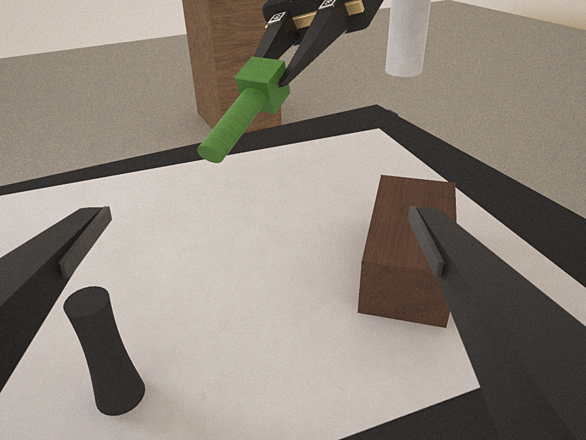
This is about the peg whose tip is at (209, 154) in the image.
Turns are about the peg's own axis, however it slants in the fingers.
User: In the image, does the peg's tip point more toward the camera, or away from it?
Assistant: toward
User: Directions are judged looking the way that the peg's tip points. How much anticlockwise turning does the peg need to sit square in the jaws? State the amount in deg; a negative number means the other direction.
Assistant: -17
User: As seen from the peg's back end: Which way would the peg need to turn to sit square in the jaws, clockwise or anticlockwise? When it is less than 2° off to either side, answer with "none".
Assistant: clockwise
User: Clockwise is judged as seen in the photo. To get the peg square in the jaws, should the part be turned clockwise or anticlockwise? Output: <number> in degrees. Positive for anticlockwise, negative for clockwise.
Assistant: +17
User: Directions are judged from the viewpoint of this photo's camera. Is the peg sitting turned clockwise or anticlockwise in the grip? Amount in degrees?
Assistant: 17° clockwise
